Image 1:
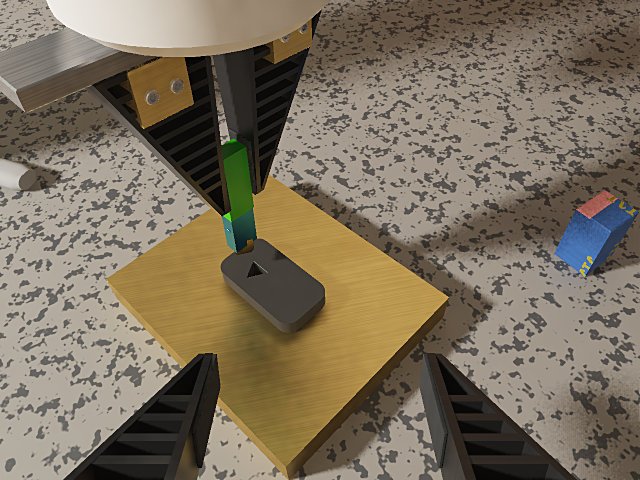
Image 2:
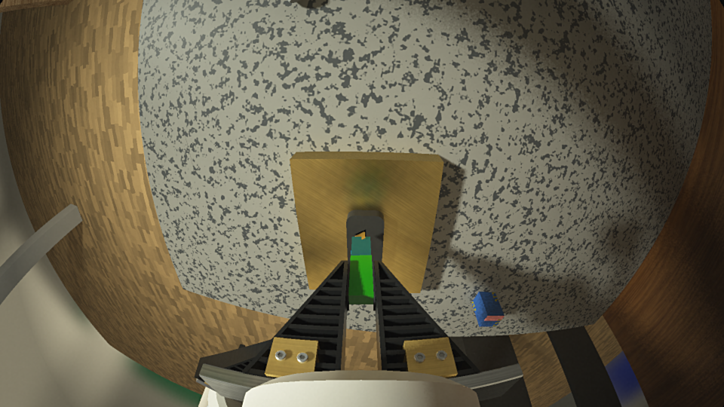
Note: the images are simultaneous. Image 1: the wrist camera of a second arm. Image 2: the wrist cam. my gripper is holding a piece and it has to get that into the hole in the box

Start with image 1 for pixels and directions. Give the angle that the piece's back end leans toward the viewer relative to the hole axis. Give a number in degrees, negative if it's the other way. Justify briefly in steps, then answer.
If it were straight, the piece would be seen about 40° from end-on
It's seen about 42° from end-on
Its back end leans 42 - 40 = 2° away from the viewer, so its tip points toward the viewer
Answer: -2

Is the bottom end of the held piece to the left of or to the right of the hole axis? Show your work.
Tip at (243, 250), hole at (255, 270)
Gap along the axis ≈ 9.2 mm
Pushed straight in, it lands at (246, 263)
Its miss has a component of 7.8 px to the left
Scale that way ≈ 2.27 px/mm
Offset = 7.8 / 2.27 = 3.4 mm
Answer: Left

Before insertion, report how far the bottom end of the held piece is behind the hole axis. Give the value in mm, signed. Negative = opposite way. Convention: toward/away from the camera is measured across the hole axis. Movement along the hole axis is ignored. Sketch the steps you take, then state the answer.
Image 1: tip at (243, 250), hole at (255, 270)
Image 2: tip at (361, 235), hole at (362, 234)
Let g be the gap along the axis, d the offset away from image 1's camera, and s the offset to the right in image 1
s ≈ -3.4 mm
In image 1 it looks 9.4 mm out along the axis: 0.62 g + 0.79 d + 0.01 s = 9.4
In image 2 it looks 0.7 mm out along the axis: 0.58 g - 0.71 d + 0.39 s = 0.7
Solving: g = 9.2 mm, d = 4.7 mm
Answer: +4.7
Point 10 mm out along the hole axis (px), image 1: (253, 256)
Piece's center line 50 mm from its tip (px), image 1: (228, 159)
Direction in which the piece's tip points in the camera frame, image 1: [0.00, 0.68, 0.73]
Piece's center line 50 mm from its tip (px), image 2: (361, 293)
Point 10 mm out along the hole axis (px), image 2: (361, 243)
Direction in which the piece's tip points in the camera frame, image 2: [0.00, -0.48, 0.88]
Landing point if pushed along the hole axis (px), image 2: (361, 227)
